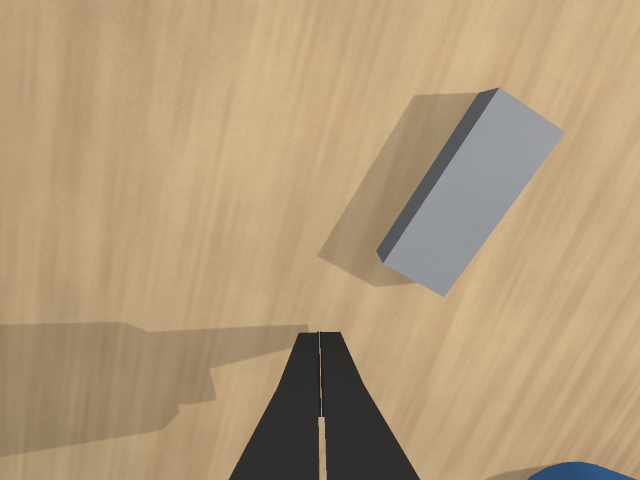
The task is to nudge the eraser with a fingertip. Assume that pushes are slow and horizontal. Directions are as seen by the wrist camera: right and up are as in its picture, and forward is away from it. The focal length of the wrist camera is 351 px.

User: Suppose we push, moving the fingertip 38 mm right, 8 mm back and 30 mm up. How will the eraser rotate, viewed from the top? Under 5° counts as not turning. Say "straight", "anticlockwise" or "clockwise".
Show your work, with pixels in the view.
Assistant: The push goes from [319, 340] to [447, 248].
In the view, it goes mostly right.
The center of mass is at [460, 197].
The push's line passes below the center of mass.
Pushing right, below the center of mass, turns it counterclockwise.
Answer: anticlockwise
